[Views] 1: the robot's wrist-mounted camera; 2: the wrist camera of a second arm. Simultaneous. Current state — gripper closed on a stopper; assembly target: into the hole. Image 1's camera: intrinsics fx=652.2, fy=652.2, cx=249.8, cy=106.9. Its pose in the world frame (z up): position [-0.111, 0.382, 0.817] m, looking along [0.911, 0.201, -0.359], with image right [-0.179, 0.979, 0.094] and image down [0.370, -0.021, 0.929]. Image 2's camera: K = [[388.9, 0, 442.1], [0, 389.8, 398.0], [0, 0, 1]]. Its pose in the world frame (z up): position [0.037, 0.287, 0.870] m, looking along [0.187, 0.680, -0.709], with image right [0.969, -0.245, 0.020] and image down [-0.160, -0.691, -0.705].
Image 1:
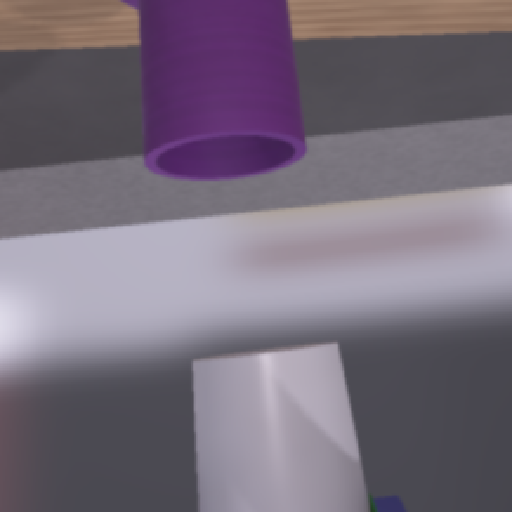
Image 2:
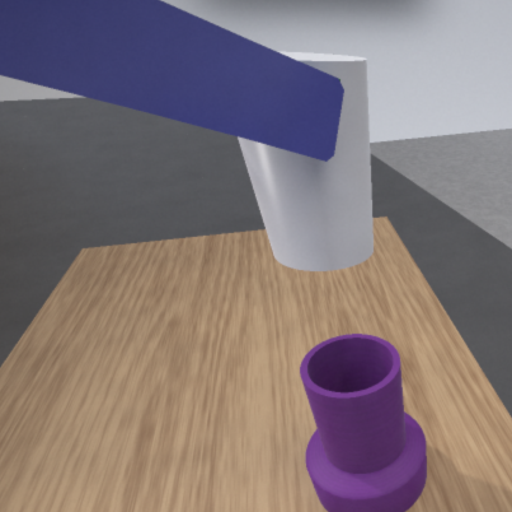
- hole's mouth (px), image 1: (226, 158)
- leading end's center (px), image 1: (265, 351)
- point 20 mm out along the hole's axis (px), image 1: (233, 244)
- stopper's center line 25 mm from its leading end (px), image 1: (281, 486)
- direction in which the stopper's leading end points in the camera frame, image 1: [-0.12, -0.94, 0.33]
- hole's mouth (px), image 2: (350, 363)
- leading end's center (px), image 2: (325, 249)
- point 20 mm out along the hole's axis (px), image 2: (342, 318)
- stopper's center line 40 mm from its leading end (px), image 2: (297, 86)
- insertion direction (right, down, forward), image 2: [-0.02, 0.71, 0.71]
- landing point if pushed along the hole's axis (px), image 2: (346, 356)
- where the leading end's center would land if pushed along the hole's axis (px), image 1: (246, 155)
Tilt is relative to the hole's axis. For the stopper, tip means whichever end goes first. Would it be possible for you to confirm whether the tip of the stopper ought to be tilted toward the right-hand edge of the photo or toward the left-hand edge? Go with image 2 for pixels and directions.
It ought to be tilted toward the right-hand edge.
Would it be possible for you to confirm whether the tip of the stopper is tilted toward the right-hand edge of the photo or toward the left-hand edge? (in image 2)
It is tilted toward the left-hand edge.
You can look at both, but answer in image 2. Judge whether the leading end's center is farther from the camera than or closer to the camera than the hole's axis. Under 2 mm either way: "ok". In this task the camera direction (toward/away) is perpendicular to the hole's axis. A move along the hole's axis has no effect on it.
farther
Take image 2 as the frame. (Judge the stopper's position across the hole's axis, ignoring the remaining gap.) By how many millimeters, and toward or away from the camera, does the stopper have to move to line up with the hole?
4.6 mm toward the camera.
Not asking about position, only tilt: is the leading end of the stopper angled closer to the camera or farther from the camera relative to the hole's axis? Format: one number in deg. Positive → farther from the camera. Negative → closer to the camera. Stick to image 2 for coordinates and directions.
-2
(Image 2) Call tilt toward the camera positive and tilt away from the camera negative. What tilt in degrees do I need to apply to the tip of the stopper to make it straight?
-2°
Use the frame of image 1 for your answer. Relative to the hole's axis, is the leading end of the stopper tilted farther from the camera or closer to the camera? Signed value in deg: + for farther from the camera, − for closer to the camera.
-2
